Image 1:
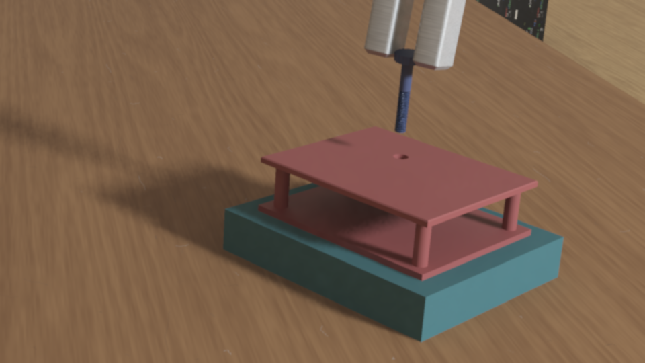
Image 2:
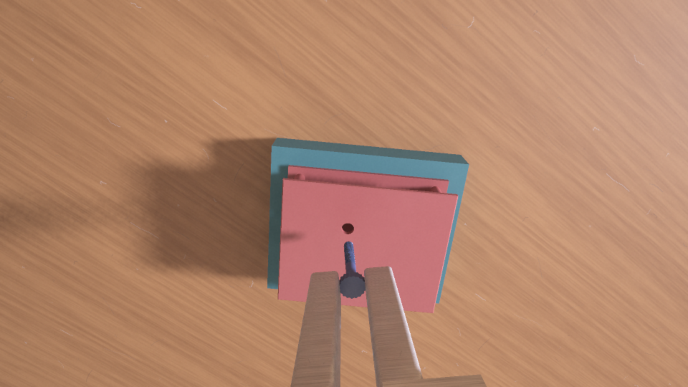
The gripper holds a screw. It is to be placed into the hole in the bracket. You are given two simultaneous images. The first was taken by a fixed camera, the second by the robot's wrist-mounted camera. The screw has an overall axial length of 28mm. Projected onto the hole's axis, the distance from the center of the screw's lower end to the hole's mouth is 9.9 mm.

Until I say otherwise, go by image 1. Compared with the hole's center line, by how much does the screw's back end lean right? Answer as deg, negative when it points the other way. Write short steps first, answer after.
Tip at (400, 131)
20 mm back along its center line: (406, 75)
If it were straight, that would be at (405, 74)
The difference has a component of 1.0 px right
At about 2.98 px/mm, that's 1.0 / 2.98 = 0.3 mm
Its back end leans asin(0.3 / 20) = 1° that way, so its tip points left
So: 1

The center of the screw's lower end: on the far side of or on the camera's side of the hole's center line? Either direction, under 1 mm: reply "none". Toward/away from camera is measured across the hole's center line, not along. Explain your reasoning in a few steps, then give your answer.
Image 1: tip at (400, 131), hole at (400, 156)
Image 2: tip at (348, 245), hole at (347, 228)
Let g be the gap along the axis, d the offset away from image 1's camera, and s the offset to the right in image 1
s ≈ -1.1 mm
In image 1 it looks 8.7 mm out along the axis: 0.95 g + 0.32 d = 8.7
In image 2 it looks 6.7 mm out along the axis: 0.45 g - 0.75 d - 0.48 s = 6.7
Solving: g = 9.9 mm, d = -2.3 mm
So: Camera's side

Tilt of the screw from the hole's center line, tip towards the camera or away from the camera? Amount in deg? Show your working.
Tip at (400, 131)
20 mm back along its center line: (406, 75)
If it were straight, that would be at (405, 74)
The difference has a component of 1.0 px towards the camera
At about 0.76 px/mm, that's 1.0 / 0.76 = 1.3 mm
Its back end leans asin(1.3 / 20) = 4° that way, so its tip points away from the camera
So: Away, 4°
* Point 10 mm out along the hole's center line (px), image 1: (403, 129)
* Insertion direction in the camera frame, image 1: [-0.07, 0.94, 0.35]
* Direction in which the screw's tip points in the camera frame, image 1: [-0.08, 0.91, 0.41]
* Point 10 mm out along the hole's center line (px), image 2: (347, 239)
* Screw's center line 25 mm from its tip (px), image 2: (352, 282)
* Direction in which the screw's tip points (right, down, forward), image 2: [-0.03, -0.42, 0.91]
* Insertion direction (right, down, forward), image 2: [0.02, -0.37, 0.93]
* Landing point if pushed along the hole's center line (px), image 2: (348, 234)
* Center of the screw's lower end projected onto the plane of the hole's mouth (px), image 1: (397, 158)

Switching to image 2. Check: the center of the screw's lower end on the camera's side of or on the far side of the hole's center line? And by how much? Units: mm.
Far side, 2.6 mm

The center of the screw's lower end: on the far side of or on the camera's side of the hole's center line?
Far side

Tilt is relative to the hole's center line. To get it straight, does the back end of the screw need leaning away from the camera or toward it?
Toward the camera

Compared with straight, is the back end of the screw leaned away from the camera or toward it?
Away from the camera

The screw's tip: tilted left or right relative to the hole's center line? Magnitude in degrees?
Left, 3°

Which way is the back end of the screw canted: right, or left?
It's canted right.
